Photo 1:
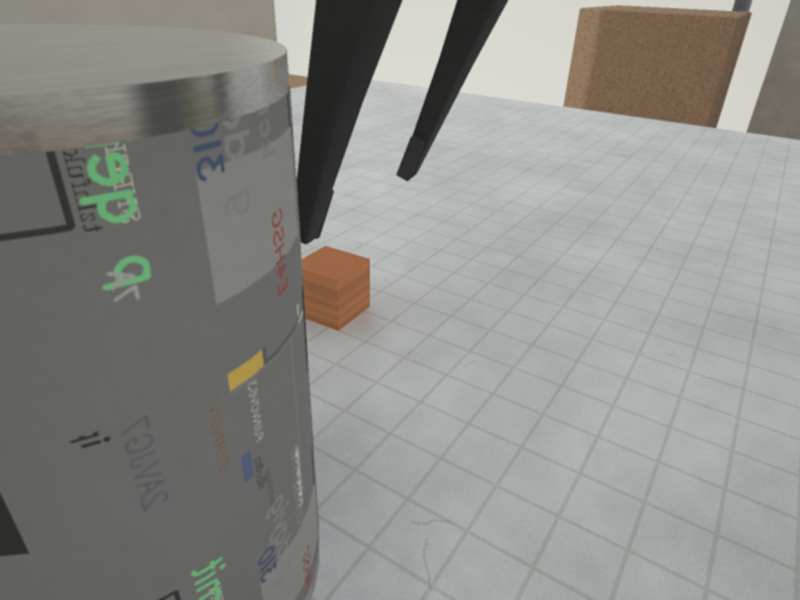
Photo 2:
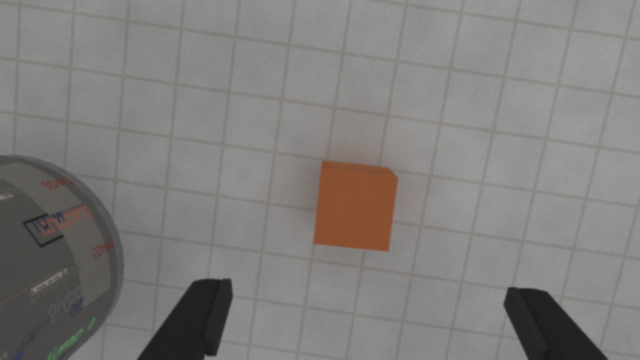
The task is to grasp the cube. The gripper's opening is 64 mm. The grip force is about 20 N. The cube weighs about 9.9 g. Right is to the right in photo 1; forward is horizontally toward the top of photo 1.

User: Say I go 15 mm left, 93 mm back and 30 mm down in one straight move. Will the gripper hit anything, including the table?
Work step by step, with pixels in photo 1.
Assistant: Path of the gripper's tip: [362, 202] to [281, 451]
Height above the table: 48 mm to 18 mm
After 36 mm, a finger hits the can at [262, 138].
Answer: Yes
